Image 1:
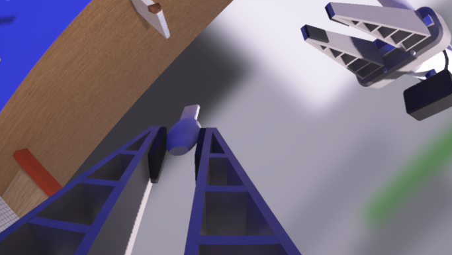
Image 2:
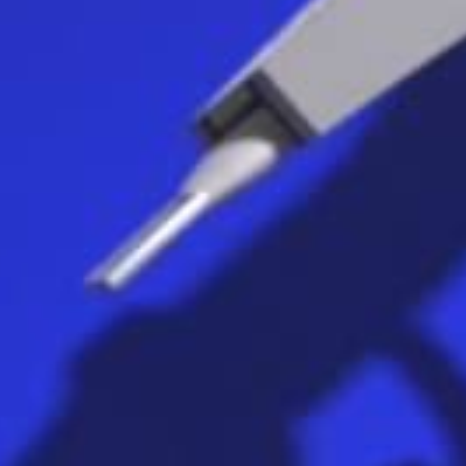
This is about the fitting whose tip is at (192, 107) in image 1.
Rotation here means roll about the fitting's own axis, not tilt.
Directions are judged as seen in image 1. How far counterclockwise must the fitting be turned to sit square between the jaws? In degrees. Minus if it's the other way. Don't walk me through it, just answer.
-11.8
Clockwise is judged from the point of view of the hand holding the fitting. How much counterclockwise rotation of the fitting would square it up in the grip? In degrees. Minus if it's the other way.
-11.8
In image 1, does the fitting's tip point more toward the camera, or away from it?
Away
